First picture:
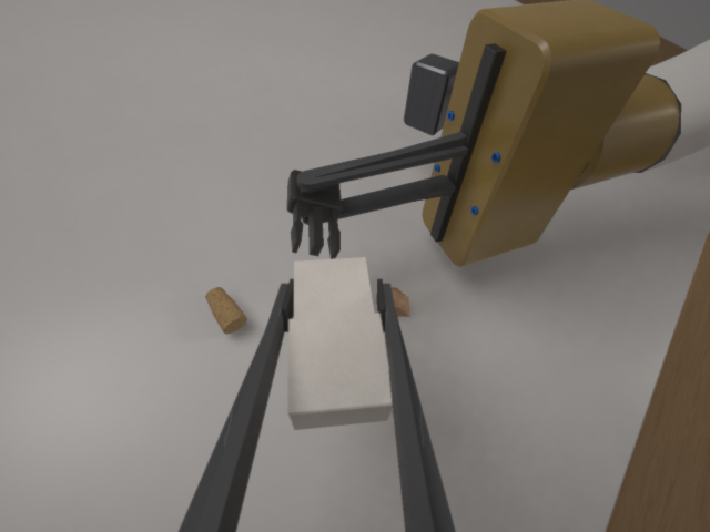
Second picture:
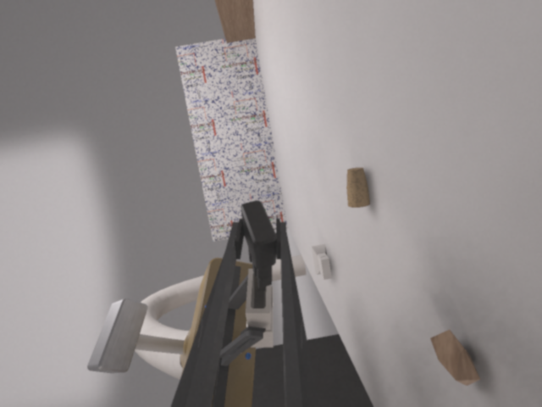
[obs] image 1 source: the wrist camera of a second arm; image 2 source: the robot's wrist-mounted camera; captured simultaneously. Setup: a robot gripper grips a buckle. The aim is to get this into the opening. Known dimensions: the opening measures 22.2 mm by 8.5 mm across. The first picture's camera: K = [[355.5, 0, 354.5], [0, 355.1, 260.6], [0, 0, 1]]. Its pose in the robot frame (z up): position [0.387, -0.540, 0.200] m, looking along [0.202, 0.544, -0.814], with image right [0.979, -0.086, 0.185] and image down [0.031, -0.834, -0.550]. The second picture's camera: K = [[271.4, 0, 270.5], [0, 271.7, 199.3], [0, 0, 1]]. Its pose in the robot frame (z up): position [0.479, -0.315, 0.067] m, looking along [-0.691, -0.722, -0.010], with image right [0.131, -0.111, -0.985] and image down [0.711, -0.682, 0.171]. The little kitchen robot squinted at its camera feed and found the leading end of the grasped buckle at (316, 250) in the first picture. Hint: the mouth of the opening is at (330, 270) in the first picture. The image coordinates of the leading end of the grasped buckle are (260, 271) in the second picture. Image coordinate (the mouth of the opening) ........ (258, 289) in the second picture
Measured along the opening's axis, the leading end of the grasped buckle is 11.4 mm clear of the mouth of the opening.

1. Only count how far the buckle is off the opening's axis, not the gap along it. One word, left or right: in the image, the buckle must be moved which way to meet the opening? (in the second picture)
left

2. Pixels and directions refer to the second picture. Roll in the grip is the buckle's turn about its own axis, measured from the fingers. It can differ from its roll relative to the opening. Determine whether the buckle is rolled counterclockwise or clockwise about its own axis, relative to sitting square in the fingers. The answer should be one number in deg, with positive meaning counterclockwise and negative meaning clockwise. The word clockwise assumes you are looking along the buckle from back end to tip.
20

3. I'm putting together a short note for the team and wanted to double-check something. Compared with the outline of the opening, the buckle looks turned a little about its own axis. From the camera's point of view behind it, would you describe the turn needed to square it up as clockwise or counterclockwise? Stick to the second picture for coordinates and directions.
Clockwise

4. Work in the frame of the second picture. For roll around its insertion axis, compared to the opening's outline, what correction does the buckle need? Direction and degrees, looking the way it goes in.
Clockwise 20°

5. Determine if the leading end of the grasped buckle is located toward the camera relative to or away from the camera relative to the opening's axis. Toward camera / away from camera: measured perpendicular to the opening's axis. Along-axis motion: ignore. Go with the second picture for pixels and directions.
away

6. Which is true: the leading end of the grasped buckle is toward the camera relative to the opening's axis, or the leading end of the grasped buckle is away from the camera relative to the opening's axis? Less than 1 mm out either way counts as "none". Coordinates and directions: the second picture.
away
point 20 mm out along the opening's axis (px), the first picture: (327, 233)
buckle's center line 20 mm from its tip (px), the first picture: (315, 218)
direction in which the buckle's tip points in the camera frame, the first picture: [0.10, 0.76, -0.64]
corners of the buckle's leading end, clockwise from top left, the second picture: (249, 259), (261, 256), (272, 284), (258, 288)
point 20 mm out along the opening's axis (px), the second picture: (257, 272)
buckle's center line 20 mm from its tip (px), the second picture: (259, 252)
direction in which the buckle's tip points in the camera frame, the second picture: [-0.01, 0.69, 0.72]
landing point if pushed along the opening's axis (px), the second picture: (260, 281)
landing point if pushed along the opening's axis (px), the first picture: (317, 272)
